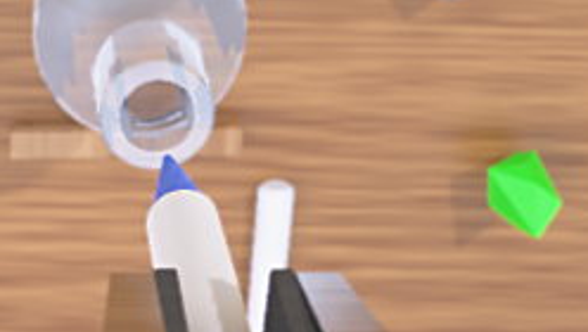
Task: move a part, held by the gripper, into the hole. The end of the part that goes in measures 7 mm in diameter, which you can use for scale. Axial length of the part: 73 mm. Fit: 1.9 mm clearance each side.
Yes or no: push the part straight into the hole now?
Yes. It's lined up and straight, so guide it straight in.
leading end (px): x=167, y=159
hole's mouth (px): x=157, y=116
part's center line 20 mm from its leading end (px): x=184, y=230
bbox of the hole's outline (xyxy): [119, 79, 195, 152]
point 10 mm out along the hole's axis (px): x=163, y=144
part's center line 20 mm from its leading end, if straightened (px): x=183, y=231
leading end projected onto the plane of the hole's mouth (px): x=157, y=111
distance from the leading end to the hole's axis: 0.8 mm
